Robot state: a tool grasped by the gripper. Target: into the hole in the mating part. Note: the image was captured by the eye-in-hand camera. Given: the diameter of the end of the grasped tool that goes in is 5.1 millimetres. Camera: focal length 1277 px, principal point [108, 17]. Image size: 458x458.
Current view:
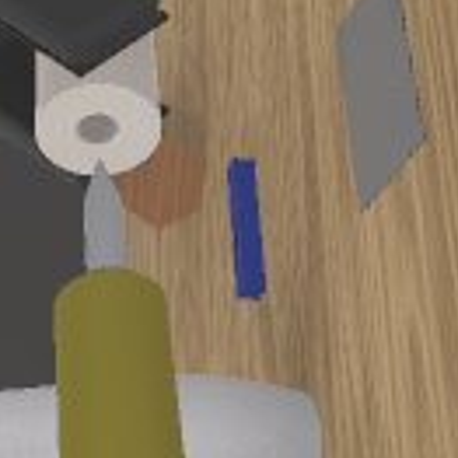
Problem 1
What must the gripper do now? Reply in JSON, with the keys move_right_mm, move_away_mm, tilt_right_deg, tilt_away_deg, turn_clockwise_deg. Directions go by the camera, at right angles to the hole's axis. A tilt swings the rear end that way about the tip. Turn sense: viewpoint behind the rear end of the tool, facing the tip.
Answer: {"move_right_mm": -0.1, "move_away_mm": 0.0, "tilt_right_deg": -2, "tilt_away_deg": -2, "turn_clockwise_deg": 0}

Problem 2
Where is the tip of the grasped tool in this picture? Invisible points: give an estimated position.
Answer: [99, 161]

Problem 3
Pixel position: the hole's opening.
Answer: [98, 131]

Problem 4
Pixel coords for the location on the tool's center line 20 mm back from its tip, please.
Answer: [108, 282]

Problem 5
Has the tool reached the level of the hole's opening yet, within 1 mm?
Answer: No

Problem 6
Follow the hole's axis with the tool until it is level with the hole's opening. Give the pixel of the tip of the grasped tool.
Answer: [98, 131]

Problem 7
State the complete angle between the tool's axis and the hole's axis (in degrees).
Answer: 3
